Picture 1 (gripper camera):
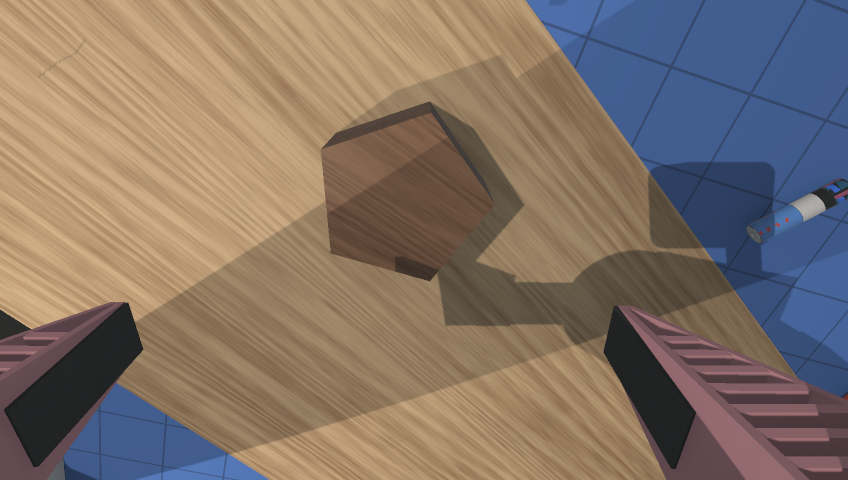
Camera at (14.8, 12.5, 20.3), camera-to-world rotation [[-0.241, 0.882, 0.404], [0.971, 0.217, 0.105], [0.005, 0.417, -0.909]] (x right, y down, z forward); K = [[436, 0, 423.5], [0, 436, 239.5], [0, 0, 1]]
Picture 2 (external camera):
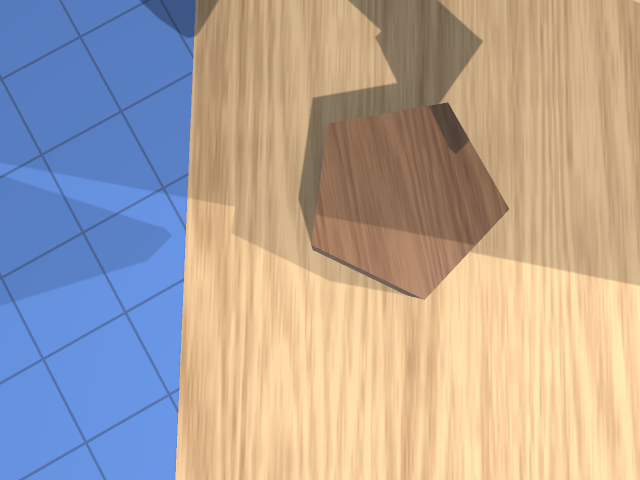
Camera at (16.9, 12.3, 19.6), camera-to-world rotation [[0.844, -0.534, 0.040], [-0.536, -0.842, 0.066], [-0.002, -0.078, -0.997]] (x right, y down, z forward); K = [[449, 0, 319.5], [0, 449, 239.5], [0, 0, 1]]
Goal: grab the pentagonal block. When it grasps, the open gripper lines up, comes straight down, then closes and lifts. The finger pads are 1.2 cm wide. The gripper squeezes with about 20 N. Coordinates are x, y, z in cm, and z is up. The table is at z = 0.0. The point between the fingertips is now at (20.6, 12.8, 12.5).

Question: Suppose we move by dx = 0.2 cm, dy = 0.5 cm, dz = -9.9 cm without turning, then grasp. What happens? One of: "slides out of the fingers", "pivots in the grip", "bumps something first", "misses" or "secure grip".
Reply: secure grip

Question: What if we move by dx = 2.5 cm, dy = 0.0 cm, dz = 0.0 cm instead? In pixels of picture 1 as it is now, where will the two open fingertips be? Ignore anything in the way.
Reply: (139, 408) and (566, 410)

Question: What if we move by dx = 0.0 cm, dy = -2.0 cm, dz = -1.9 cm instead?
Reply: (99, 266) and (507, 269)
